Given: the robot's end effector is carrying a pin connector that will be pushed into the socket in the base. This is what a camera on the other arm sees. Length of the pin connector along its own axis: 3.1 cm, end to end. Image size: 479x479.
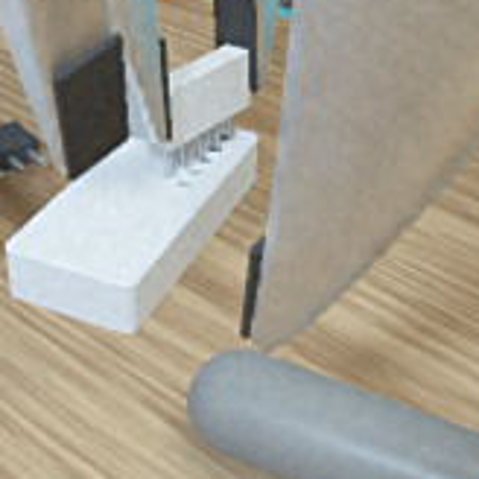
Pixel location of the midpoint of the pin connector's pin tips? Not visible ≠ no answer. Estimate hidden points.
(201,156)

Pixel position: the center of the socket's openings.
(205,159)

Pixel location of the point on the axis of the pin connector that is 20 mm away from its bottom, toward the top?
(198,100)

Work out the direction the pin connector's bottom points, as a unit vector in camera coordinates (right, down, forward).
[0.04, 0.85, 0.53]

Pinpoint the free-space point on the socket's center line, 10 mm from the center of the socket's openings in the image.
(206,132)

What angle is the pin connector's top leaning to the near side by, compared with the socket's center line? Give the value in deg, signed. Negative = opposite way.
-2

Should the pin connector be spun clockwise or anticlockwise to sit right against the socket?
anticlockwise

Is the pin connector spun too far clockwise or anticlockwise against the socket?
clockwise
